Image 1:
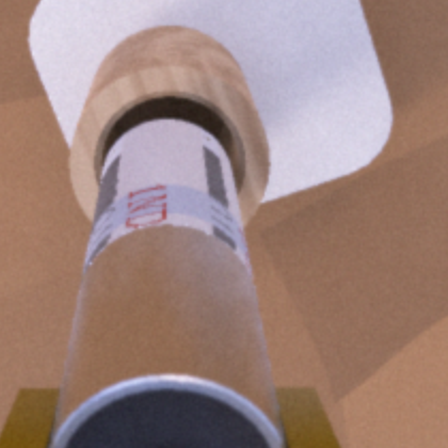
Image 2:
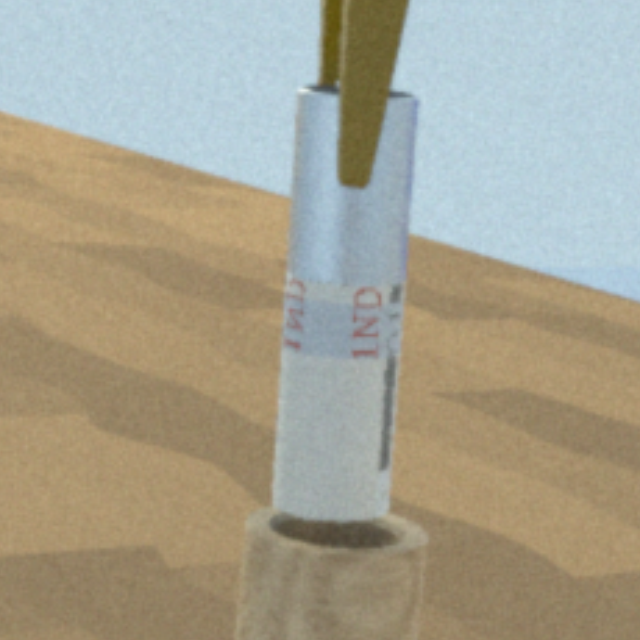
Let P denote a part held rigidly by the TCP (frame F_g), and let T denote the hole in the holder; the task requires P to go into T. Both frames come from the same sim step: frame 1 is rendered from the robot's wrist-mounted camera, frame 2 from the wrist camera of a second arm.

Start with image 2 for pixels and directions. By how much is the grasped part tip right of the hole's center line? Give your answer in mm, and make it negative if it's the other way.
-1
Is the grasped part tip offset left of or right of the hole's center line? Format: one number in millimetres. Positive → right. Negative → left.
-1
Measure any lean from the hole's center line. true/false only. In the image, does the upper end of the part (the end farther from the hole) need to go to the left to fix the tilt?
false
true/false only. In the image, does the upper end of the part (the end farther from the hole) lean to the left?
true
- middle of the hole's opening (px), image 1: (170, 164)
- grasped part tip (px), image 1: (167, 181)
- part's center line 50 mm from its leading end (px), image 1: (167, 376)
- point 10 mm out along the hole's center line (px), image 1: (170, 187)
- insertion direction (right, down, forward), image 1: [0.00, -0.26, 0.96]
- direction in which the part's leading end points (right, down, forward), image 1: [0.00, -0.29, 0.96]
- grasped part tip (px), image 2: (330, 507)
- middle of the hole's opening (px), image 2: (337, 528)
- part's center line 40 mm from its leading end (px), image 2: (347, 255)
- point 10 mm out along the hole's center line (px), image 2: (343, 467)
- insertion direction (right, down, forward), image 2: [-0.11, 0.97, 0.21]
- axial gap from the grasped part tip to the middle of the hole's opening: 3 mm
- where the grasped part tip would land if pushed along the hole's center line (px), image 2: (328, 527)
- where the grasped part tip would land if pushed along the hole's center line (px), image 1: (167, 173)
